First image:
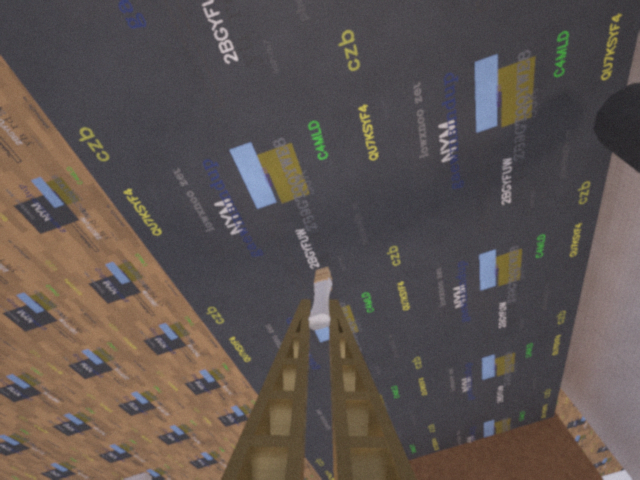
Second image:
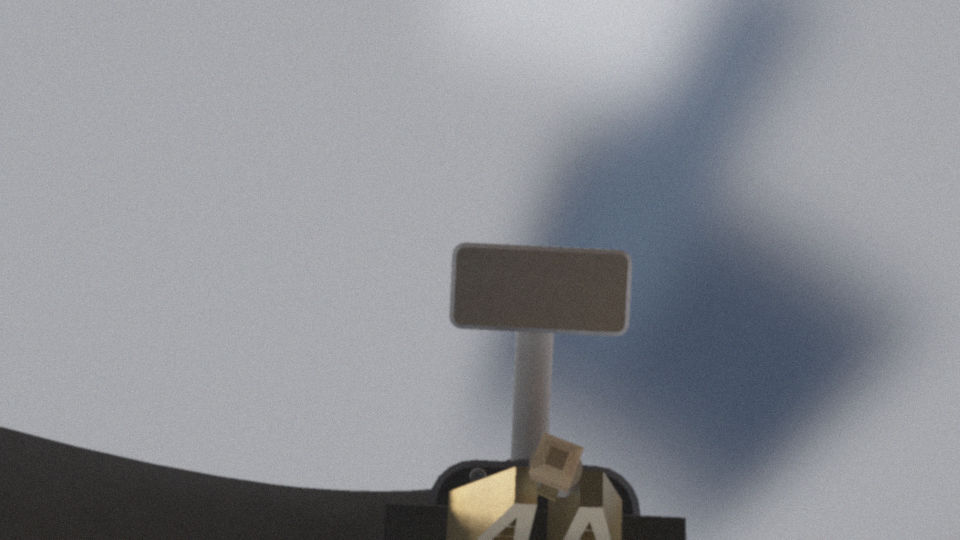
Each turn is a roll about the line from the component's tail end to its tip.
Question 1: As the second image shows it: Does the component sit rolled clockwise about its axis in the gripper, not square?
yes
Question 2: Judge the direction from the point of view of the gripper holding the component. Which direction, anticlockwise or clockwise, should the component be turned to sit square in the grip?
clockwise
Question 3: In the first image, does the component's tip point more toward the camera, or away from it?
away
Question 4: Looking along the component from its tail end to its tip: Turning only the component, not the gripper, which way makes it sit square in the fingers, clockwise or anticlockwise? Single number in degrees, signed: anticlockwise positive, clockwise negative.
-19
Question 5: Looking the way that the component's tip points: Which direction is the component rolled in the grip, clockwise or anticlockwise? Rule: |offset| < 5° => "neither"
anticlockwise
